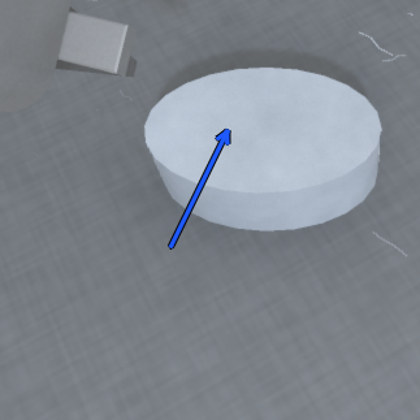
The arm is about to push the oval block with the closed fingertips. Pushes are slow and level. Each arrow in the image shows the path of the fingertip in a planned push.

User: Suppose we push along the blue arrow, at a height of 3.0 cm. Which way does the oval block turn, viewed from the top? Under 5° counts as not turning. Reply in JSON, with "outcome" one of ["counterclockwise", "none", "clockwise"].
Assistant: {"outcome": "clockwise"}
